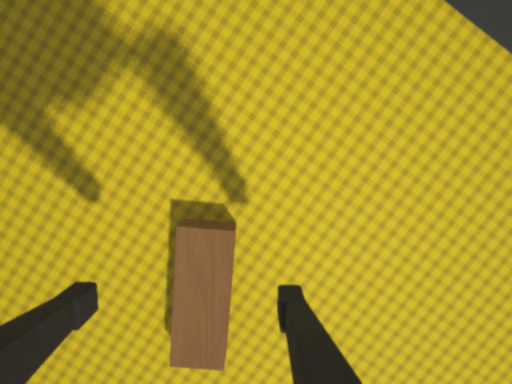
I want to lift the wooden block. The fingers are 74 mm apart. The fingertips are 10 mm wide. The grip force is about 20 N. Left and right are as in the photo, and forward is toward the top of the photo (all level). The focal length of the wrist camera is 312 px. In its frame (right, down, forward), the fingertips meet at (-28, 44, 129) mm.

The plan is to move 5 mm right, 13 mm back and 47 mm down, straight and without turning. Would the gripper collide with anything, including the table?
No
